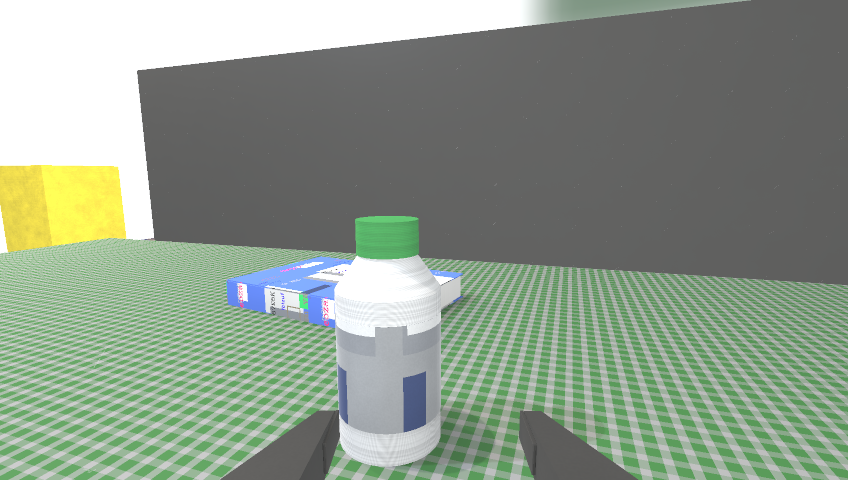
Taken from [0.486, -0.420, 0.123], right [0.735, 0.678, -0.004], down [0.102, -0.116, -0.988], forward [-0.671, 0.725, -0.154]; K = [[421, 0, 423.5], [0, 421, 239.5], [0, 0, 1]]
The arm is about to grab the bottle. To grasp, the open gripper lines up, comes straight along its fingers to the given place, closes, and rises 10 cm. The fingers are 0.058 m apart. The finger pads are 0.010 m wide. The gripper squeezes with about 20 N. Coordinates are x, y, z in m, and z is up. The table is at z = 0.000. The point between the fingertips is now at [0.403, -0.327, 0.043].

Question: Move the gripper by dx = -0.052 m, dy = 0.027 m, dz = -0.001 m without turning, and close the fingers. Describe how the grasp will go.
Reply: It's held firmly, and lifts cleanly.

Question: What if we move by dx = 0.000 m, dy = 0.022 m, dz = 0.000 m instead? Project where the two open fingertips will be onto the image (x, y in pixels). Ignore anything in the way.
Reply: [388, 397] and [550, 398]

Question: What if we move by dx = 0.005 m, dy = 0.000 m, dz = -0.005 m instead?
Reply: [348, 444] and [531, 445]

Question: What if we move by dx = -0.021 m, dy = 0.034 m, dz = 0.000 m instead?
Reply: [376, 367] and [516, 367]

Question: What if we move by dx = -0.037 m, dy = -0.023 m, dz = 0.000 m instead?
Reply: [219, 410] and [389, 410]

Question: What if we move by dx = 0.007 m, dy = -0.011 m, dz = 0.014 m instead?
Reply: [321, 402] and [522, 402]
